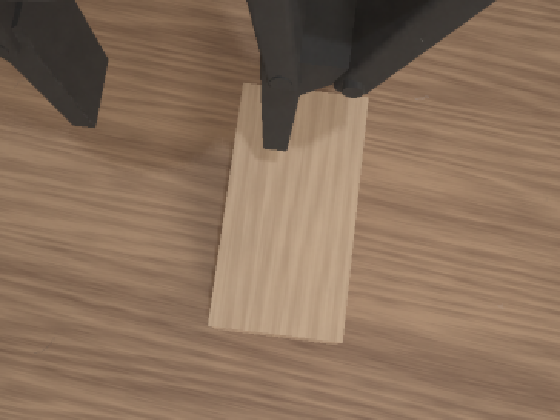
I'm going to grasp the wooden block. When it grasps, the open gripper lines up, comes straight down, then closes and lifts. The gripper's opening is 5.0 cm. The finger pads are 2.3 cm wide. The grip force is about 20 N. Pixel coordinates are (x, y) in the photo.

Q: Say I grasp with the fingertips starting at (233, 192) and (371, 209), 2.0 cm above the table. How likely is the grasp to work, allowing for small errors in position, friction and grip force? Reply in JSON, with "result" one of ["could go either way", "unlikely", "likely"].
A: {"result": "could go either way"}
